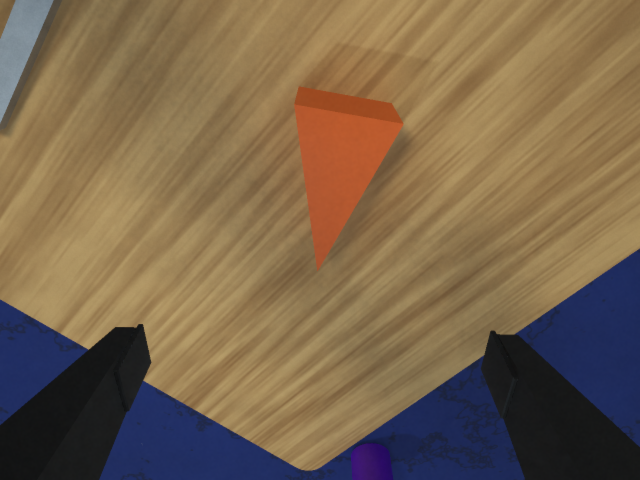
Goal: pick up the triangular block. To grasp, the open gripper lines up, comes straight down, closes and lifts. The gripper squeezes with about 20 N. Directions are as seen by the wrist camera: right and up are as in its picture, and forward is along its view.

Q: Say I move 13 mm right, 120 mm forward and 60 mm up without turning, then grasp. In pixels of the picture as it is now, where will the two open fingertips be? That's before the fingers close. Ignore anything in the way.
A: (263, 171) and (425, 174)

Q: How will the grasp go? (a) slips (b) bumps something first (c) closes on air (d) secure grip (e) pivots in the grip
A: c
